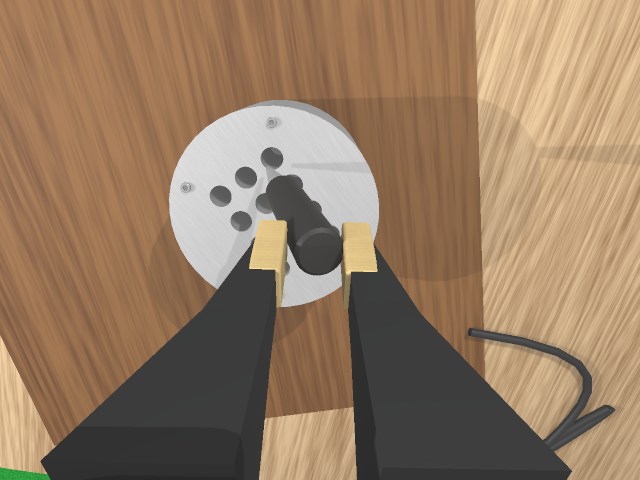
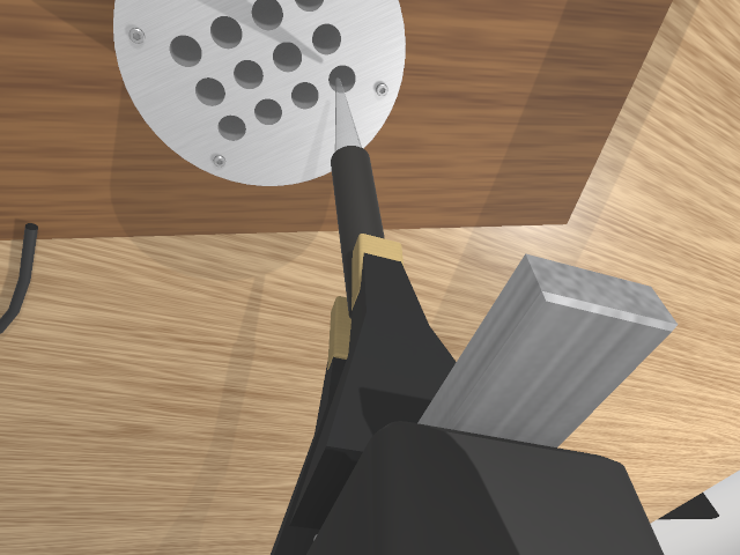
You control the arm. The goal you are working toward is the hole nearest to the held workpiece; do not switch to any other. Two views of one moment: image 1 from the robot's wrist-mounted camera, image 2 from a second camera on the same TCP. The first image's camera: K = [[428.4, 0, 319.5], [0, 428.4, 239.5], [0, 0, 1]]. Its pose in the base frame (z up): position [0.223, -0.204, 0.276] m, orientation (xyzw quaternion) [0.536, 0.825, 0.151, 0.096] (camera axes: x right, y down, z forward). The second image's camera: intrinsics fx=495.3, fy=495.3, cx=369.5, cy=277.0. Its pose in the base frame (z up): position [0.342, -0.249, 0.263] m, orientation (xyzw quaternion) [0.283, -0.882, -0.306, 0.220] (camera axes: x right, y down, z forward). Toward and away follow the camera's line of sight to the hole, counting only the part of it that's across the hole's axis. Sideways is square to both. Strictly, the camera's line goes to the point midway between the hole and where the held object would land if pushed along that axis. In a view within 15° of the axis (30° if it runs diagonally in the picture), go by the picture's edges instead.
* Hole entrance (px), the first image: [271, 158]
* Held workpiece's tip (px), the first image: [267, 167]
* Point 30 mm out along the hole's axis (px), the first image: [264, 170]
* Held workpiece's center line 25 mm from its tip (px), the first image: [275, 179]
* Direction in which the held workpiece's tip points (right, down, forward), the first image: [-0.24, -0.36, 0.90]
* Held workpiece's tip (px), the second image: [337, 80]
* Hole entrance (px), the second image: [342, 79]
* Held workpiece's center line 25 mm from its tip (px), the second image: [344, 121]
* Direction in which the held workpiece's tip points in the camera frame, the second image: [-0.13, -0.82, 0.56]
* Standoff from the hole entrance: 0.66 cm
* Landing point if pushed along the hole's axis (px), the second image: [335, 74]
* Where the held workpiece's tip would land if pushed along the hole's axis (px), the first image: [269, 165]
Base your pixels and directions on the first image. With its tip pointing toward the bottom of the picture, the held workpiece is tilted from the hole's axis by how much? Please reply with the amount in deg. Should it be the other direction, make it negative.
-1
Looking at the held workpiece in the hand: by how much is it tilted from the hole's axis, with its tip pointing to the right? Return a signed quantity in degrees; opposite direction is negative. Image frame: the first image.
-14
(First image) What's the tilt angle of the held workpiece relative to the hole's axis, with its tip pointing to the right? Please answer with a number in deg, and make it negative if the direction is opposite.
-14
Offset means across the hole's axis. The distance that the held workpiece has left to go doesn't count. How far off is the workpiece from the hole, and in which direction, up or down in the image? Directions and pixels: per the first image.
3.3 mm down
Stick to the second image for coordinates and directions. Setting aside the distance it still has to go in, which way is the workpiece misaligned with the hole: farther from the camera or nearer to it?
Nearer
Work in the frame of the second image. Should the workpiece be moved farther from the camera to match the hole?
Yes
